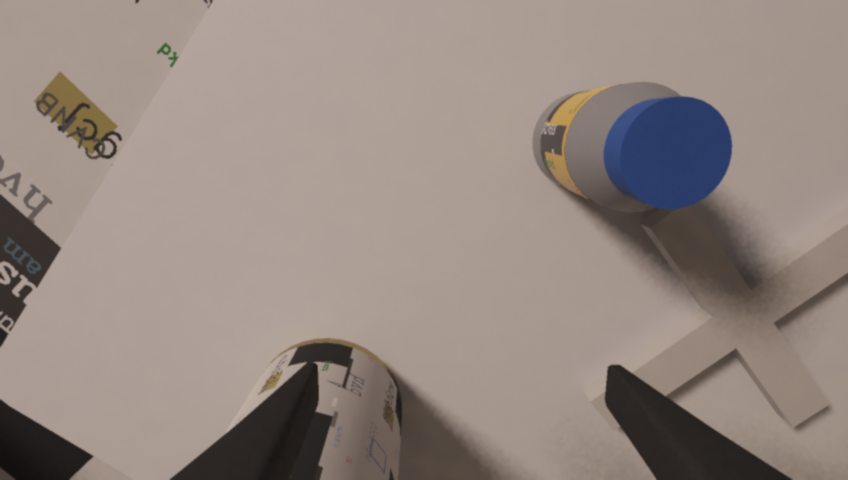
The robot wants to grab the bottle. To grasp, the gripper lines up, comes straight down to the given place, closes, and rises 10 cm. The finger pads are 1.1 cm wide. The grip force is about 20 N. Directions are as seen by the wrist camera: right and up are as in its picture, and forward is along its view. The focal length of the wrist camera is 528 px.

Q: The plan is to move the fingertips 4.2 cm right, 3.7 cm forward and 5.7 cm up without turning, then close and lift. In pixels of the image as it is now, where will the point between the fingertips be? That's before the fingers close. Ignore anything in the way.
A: (594, 159)

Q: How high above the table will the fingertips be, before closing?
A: 5.6 cm

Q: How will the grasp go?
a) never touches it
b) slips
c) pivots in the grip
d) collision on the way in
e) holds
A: e
